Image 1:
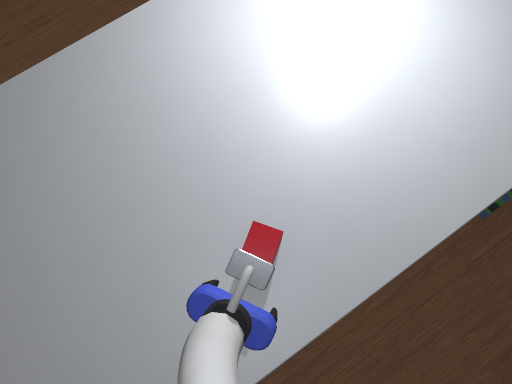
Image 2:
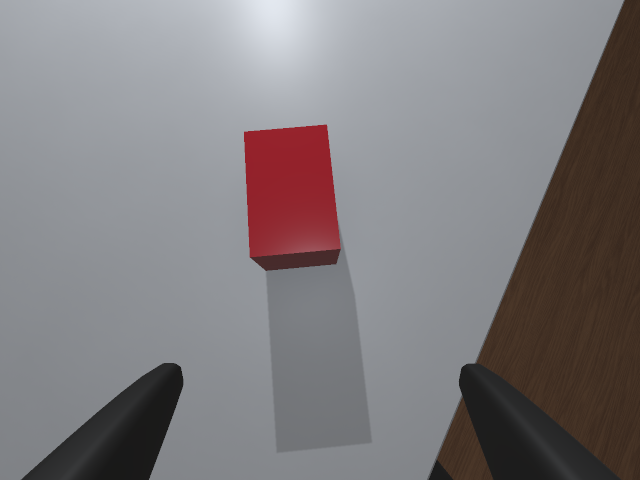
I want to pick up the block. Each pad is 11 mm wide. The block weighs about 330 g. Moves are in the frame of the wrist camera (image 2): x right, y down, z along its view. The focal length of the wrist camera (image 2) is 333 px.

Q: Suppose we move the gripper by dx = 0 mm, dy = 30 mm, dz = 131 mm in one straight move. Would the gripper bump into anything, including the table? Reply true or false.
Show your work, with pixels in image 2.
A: Path of the gripper's tip: [321, 374] to [321, 344]
Height above the table: 159 mm to 24 mm
Nothing is in the way.
Answer: false
